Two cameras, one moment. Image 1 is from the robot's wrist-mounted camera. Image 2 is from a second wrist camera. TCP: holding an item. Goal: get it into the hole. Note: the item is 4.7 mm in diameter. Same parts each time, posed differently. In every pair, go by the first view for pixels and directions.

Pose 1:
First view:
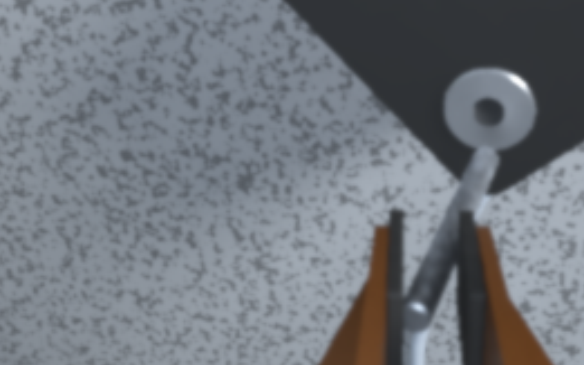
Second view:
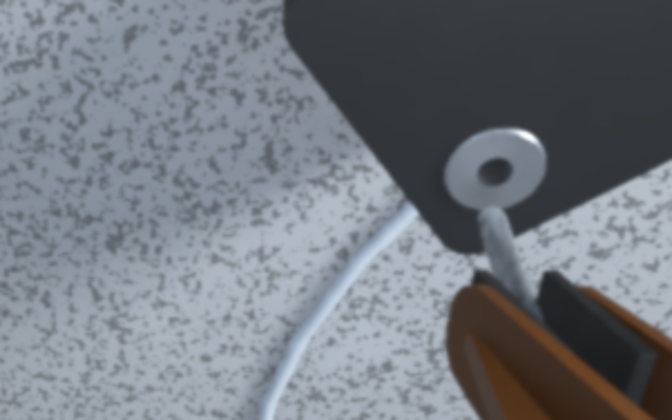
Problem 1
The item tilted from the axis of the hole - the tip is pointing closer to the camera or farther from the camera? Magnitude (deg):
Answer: 7° farther
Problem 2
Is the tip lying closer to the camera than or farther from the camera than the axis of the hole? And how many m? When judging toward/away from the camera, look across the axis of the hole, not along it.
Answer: 0.0067 m farther
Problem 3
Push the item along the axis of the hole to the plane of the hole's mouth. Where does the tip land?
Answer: (489, 144)
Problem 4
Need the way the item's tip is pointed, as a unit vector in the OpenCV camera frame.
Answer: [0.27, -0.50, 0.82]

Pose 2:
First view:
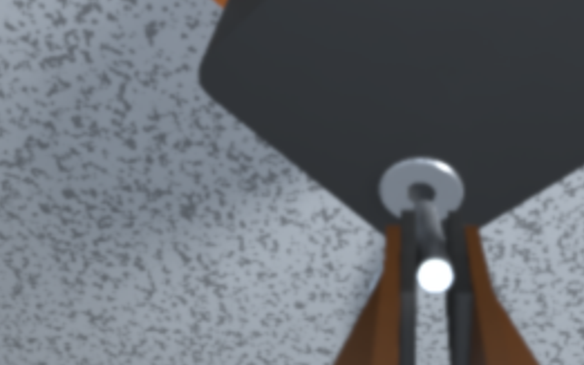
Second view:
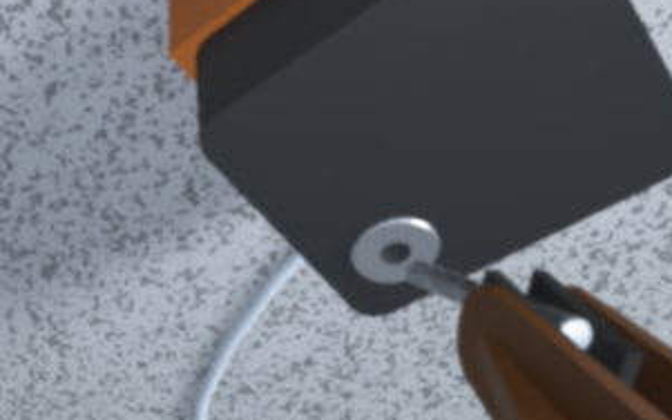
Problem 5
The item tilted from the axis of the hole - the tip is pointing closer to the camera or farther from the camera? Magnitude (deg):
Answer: 33° farther
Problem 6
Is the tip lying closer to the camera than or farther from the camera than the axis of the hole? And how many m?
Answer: 0.0042 m closer
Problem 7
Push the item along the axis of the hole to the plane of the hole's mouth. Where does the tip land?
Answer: (427, 177)
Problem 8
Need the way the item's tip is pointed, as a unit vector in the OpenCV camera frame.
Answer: [0.01, -0.21, 0.98]
